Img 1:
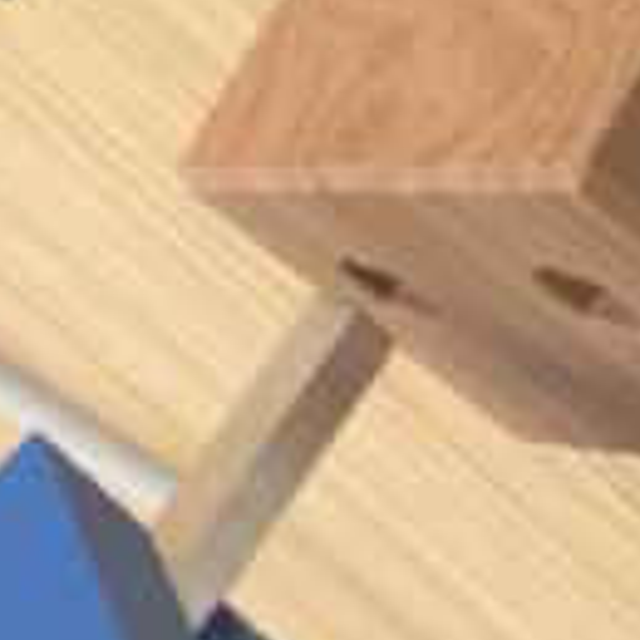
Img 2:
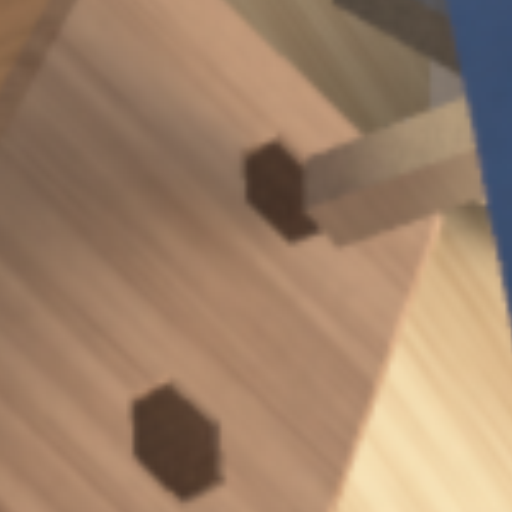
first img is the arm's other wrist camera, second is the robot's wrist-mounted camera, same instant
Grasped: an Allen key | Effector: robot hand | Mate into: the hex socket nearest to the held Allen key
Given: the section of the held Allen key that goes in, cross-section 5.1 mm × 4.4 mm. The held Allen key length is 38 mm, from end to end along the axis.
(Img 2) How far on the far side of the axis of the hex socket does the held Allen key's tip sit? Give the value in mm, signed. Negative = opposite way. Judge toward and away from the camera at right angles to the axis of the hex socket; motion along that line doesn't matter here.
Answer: -0.5
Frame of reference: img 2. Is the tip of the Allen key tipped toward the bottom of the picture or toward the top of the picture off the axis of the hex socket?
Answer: up
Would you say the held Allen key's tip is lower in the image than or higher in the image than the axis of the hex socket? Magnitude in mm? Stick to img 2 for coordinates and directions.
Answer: lower, 1.6 mm
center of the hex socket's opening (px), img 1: (388, 292)
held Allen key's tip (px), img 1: (354, 324)
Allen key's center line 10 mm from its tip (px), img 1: (238, 488)
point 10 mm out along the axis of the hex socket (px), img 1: (283, 468)
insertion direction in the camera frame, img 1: [0.54, -0.82, 0.18]
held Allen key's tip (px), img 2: (332, 198)
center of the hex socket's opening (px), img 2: (284, 188)
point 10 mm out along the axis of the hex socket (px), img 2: (429, 100)
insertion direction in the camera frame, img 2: [-0.66, 0.52, 0.54]
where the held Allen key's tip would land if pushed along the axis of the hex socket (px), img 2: (295, 220)
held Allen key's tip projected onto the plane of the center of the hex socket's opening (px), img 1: (381, 278)
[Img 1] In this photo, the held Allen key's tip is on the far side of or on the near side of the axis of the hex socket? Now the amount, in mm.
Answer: near side, 1.6 mm
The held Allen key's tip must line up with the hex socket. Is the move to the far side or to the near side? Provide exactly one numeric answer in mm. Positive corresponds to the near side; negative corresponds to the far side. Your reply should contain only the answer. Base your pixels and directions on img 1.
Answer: -1.6
